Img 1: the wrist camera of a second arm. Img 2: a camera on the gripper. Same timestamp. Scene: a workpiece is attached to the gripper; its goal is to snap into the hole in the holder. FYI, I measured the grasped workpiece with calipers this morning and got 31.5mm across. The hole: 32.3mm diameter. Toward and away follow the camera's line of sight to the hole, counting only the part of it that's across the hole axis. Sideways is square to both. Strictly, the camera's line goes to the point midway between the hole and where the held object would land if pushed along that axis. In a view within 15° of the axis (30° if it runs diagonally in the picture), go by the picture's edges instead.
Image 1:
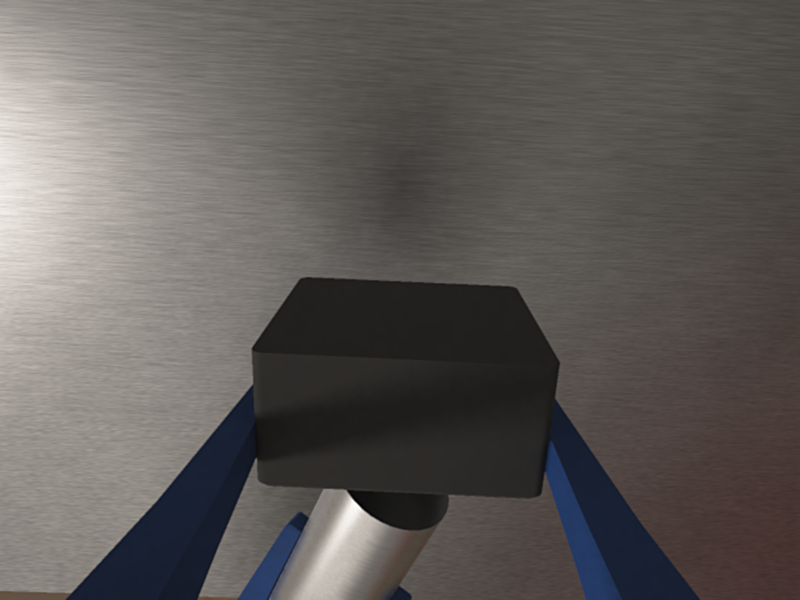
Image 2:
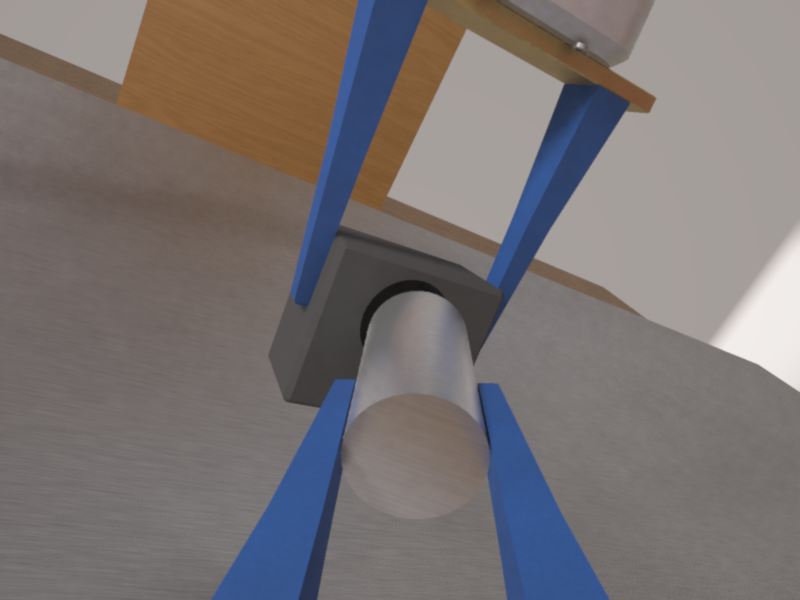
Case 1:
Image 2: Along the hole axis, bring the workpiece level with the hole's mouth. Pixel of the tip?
(405, 326)
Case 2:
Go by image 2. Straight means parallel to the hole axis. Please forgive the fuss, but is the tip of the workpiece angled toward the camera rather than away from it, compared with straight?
No
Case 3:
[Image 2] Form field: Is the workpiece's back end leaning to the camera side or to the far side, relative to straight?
The back end leans 16° to the camera side.
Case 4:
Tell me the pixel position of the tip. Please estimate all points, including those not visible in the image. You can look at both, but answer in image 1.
(395, 479)
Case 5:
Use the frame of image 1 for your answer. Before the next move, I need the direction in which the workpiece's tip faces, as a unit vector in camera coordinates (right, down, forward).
[0.39, -0.82, -0.42]
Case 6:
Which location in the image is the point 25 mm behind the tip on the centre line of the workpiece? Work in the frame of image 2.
(416, 375)
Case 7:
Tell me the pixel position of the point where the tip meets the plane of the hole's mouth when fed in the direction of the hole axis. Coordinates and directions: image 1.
(396, 445)
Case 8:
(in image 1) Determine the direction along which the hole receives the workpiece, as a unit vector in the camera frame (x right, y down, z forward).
[0.04, -0.95, -0.31]
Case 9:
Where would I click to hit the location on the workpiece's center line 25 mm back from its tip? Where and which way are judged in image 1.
(360, 539)
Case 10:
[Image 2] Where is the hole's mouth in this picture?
(406, 325)
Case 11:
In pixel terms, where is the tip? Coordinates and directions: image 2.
(417, 338)
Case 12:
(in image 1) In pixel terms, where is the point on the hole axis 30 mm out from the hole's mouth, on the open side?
(393, 540)
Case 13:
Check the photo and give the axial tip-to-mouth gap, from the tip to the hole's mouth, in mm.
10.3
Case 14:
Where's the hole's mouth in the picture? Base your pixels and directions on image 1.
(397, 445)
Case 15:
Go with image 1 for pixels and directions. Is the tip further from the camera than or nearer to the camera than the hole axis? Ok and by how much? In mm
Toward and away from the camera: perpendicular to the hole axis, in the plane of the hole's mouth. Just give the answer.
0.1 mm further
